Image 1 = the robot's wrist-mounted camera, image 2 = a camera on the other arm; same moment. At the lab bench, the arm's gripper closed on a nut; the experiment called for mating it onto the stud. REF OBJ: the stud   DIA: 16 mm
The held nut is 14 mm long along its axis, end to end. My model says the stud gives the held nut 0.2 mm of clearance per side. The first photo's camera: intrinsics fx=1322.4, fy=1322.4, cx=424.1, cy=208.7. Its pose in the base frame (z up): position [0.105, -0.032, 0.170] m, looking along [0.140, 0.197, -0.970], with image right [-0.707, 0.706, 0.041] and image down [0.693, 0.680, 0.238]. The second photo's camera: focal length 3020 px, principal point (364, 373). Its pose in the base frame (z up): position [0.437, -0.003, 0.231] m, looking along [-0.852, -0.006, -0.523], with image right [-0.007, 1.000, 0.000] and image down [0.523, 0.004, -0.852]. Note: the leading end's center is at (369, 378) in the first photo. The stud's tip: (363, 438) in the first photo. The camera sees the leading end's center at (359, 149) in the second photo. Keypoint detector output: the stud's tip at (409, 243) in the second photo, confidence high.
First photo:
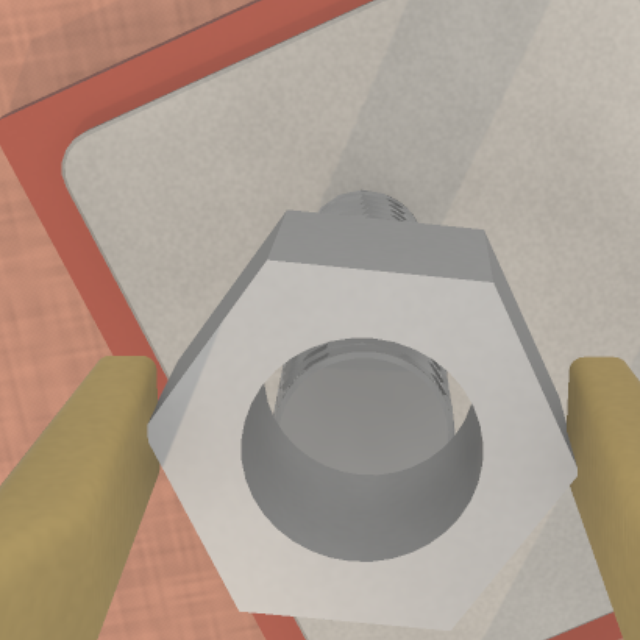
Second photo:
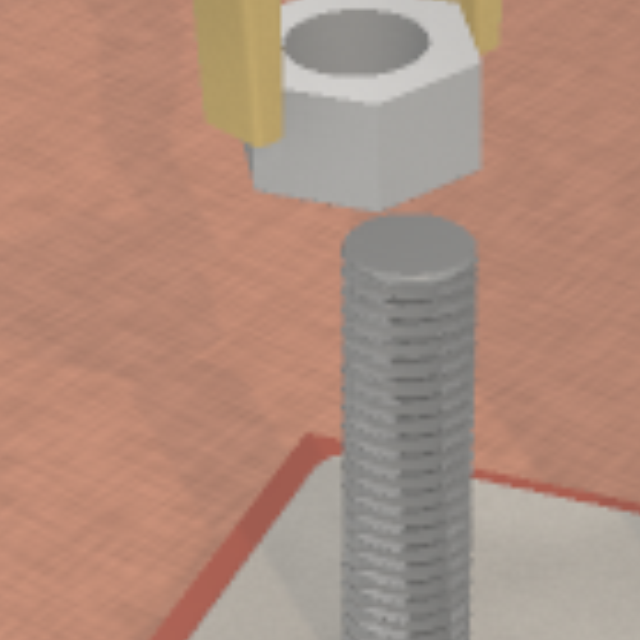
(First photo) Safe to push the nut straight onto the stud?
Not yet. Swing the nut's back end 2 degrees right, pivoting on its leading end. Move the nut 8.7 mm to the far side. Then guide it straight on.
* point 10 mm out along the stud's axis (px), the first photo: (363, 490)
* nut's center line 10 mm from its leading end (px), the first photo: (364, 430)
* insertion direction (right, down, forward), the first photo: [-0.04, -0.24, 0.97]
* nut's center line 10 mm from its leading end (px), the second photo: (357, 71)
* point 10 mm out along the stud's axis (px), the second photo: (410, 165)
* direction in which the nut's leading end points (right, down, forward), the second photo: [0.02, 0.83, 0.55]
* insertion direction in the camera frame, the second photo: [0.00, 0.85, 0.52]
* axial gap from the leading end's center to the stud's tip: 8.5 mm
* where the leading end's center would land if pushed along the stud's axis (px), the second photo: (359, 215)
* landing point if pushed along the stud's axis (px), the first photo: (369, 341)
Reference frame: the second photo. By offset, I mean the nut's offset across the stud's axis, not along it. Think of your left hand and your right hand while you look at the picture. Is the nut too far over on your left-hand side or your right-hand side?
It's too far over on the left-hand side.
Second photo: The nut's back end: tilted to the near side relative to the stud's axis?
yes
